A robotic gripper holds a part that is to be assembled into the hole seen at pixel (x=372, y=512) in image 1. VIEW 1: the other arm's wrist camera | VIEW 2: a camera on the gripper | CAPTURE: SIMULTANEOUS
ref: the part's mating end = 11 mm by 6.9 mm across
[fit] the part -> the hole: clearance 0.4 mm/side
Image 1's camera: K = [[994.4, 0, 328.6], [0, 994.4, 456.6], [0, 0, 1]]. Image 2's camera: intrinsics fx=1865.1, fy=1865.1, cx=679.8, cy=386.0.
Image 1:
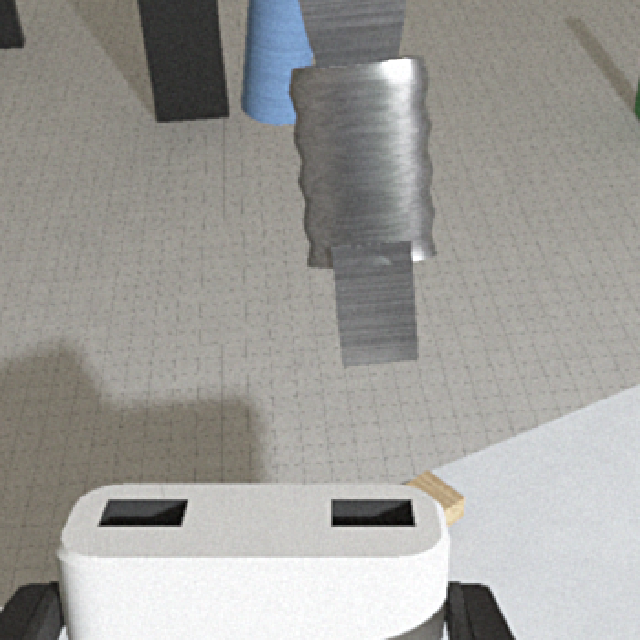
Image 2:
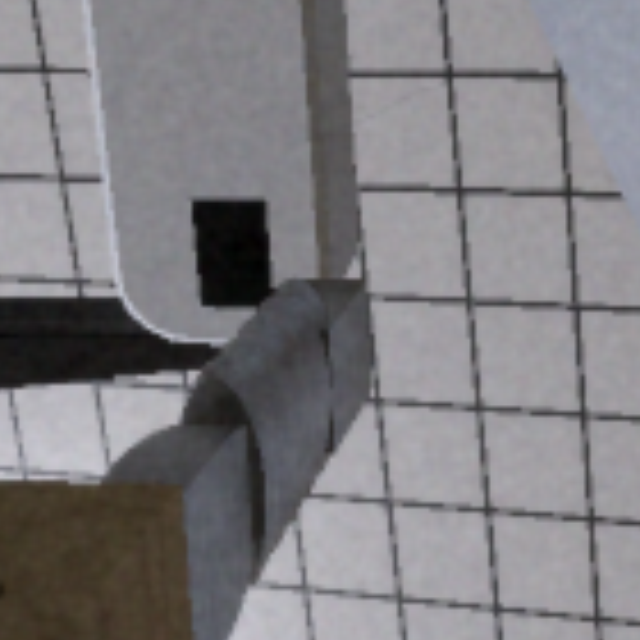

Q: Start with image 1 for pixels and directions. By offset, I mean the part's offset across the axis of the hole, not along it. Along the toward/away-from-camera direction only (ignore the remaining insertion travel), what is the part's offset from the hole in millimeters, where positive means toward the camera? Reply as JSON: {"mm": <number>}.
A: {"mm": -14}

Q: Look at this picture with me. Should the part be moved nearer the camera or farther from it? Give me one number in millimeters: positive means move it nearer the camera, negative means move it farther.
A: +14 mm

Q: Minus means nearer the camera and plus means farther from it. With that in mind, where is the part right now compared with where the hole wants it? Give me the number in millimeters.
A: +14 mm

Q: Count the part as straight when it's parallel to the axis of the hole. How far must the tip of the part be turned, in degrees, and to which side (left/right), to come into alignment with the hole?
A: 5 degrees, left

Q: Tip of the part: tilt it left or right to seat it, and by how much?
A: Left by 5°
